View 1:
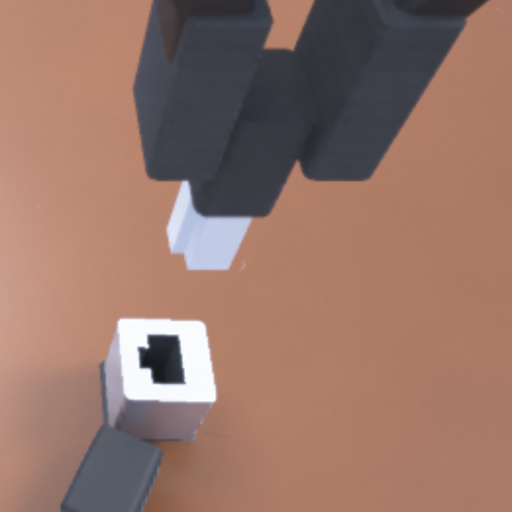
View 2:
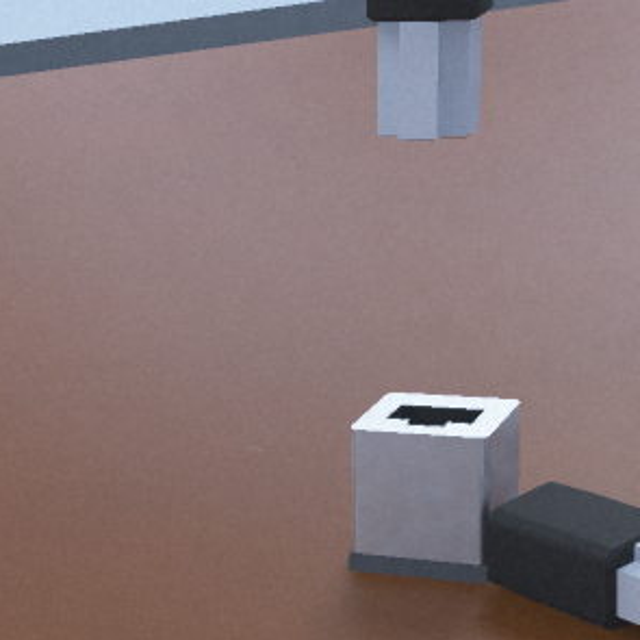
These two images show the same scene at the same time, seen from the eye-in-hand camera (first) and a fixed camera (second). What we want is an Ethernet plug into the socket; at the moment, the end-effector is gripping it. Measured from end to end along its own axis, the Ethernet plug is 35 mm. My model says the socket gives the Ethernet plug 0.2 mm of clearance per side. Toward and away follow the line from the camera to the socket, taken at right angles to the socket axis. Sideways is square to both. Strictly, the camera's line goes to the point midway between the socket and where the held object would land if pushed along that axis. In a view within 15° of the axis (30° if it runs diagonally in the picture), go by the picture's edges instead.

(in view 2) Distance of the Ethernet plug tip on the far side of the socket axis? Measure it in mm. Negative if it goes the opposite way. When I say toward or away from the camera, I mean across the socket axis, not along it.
-2
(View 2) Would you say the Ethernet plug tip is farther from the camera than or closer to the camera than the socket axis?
Closer
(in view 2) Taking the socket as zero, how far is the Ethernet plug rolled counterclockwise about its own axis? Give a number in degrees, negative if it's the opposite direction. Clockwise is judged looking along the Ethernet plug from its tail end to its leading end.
2
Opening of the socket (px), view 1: [165, 359]
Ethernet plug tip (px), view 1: [201, 241]
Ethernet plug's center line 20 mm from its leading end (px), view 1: [234, 160]
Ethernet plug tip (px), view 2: [428, 132]
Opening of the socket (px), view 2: [435, 414]
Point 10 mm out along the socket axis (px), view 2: [435, 343]
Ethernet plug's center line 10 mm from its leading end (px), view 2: [429, 55]
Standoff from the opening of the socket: 39 mm
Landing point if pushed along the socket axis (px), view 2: [430, 419]
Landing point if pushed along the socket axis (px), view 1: [153, 358]
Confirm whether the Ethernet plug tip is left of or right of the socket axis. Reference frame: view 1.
Left
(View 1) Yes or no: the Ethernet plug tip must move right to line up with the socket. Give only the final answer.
Yes
